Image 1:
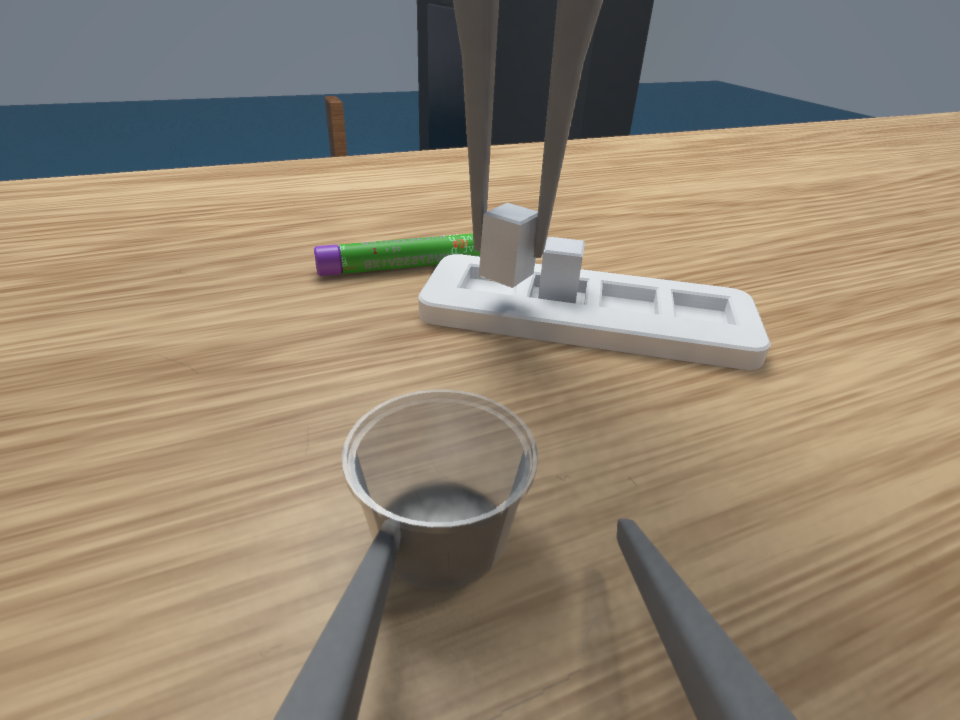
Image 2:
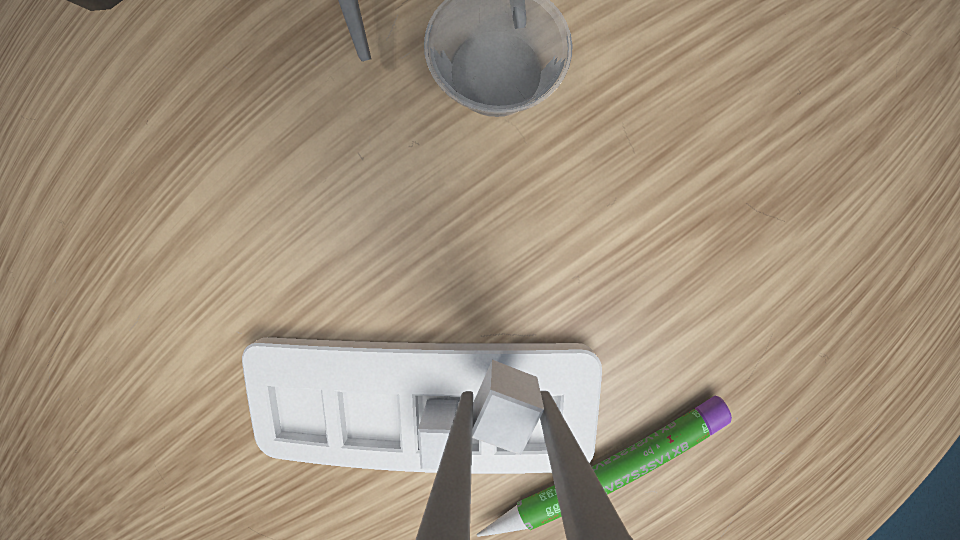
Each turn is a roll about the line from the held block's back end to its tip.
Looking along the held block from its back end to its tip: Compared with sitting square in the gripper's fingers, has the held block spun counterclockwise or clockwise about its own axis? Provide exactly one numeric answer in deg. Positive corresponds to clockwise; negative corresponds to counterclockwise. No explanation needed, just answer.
22
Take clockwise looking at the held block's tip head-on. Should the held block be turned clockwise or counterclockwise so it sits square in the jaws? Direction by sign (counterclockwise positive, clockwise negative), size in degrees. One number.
-22
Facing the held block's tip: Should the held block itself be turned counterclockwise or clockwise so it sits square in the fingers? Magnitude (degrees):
22 degrees clockwise
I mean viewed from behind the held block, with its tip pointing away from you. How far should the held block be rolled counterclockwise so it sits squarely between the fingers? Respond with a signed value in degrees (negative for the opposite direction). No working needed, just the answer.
22
